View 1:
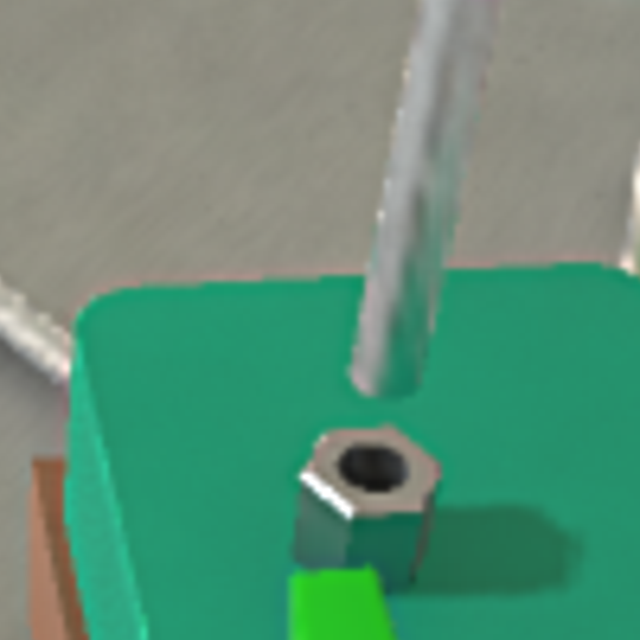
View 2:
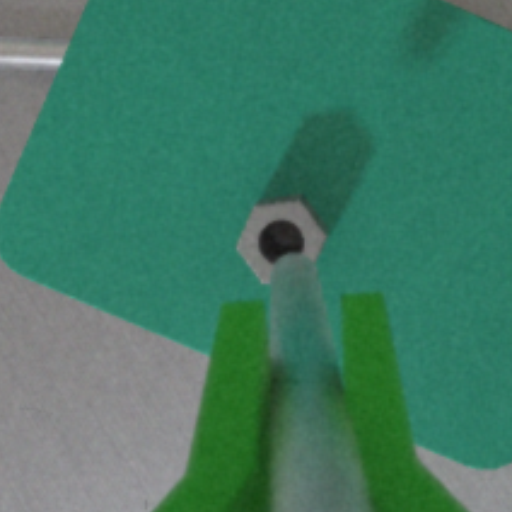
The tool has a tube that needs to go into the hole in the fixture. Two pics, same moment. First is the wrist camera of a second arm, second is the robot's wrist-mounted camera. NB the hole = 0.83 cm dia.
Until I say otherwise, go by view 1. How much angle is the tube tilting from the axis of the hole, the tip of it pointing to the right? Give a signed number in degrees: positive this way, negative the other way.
-2

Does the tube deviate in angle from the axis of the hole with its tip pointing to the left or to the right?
left

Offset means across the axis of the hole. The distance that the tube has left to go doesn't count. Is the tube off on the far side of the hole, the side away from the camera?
No

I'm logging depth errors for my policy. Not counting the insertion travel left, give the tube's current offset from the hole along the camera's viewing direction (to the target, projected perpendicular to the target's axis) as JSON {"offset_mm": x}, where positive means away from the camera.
{"offset_mm": -5}

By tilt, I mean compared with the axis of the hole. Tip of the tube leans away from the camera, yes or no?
Yes

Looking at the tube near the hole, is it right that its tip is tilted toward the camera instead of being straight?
No
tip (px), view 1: [385, 374]
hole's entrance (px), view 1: [373, 467]
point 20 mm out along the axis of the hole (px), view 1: [395, 329]
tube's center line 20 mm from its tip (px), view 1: [414, 232]
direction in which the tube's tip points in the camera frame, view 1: [-0.10, 0.76, 0.65]
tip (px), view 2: [294, 276]
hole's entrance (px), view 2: [281, 242]
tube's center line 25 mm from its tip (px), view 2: [297, 307]
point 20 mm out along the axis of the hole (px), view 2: [273, 258]
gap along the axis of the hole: 18 mm
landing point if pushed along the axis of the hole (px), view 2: [299, 261]
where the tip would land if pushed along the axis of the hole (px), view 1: [366, 495]

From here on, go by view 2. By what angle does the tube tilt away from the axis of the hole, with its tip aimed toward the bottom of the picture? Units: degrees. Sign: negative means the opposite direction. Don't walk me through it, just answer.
-1

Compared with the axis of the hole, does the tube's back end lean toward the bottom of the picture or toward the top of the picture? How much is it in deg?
down, 1°

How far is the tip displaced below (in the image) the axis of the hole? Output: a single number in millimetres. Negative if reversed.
3

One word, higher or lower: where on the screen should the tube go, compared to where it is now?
higher

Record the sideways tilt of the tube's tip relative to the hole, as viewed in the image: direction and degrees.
Left, 4°

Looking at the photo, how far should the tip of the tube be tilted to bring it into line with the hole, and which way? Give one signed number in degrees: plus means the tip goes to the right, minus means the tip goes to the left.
4°
